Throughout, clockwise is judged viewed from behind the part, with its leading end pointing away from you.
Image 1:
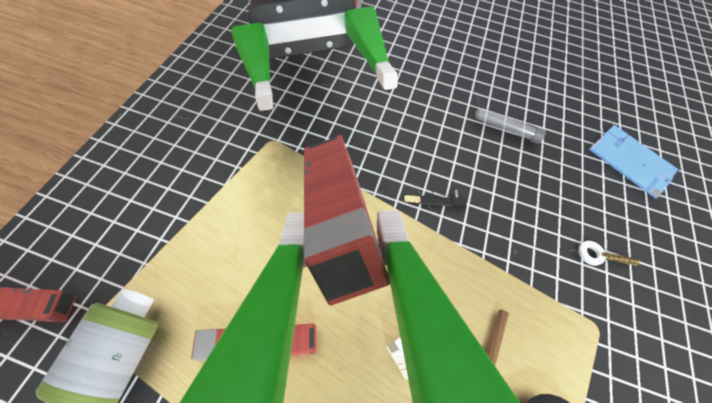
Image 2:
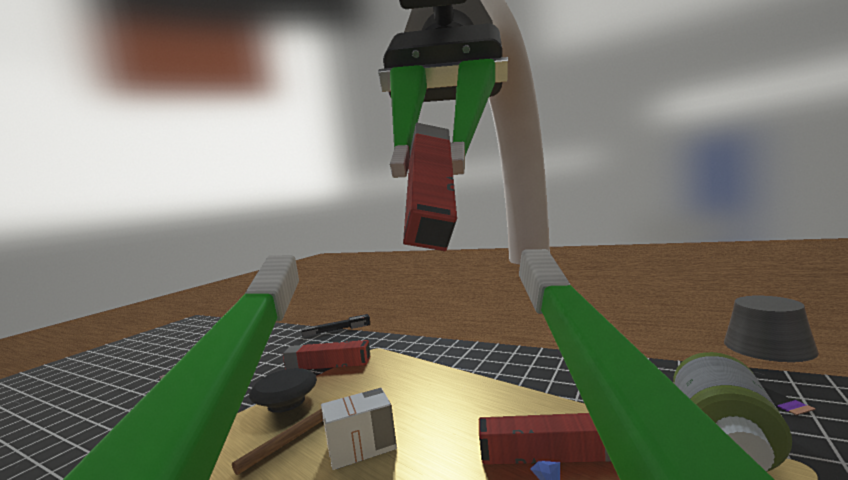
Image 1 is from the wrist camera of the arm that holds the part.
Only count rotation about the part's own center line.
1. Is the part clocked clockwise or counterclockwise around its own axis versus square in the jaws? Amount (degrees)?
counterclockwise, 19°
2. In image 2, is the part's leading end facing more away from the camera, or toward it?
toward
